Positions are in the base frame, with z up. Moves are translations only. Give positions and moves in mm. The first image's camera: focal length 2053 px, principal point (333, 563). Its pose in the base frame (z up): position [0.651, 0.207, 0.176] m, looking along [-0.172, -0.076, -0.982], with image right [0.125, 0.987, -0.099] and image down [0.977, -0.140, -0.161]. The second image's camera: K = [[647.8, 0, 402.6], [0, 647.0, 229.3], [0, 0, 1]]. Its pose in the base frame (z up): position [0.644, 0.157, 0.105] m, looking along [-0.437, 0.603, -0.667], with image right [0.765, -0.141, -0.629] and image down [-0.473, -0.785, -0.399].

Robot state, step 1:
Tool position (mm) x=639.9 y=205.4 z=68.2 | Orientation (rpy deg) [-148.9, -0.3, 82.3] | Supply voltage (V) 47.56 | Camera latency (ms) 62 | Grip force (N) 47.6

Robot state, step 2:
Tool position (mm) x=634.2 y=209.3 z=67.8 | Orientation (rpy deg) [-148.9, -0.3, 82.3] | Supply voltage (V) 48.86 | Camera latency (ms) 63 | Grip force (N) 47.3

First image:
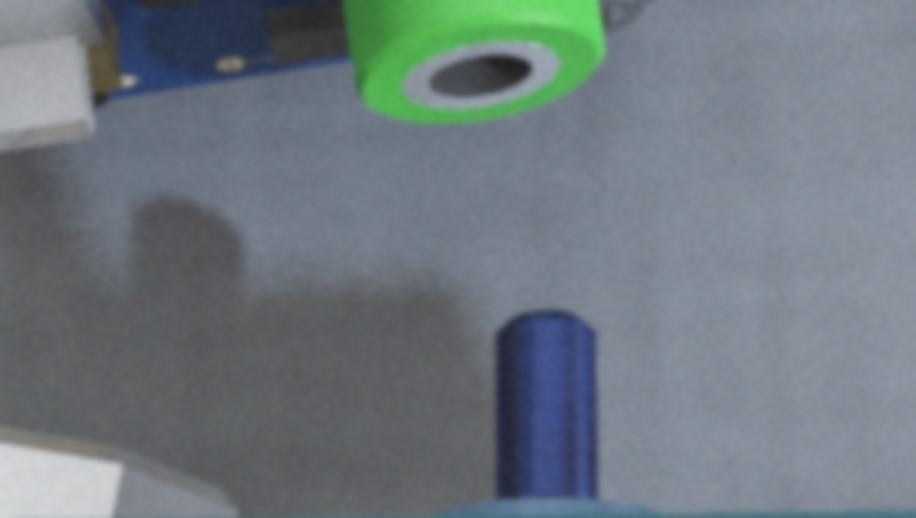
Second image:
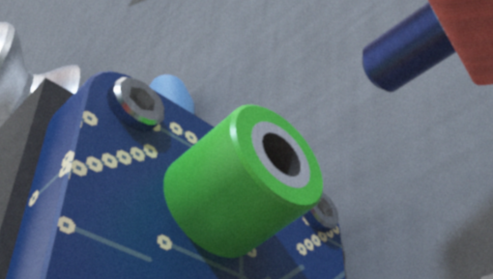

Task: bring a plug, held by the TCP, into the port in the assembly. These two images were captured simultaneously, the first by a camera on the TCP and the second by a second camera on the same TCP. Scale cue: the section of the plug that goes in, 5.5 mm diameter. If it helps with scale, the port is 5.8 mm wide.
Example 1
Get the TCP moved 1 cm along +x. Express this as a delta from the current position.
x=10.0 y=0.0 z=0.0
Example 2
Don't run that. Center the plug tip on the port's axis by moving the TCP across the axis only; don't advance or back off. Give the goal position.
x=634.2 y=207.8 z=67.8
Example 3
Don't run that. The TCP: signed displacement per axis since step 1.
x=-5.7 y=3.9 z=-0.4
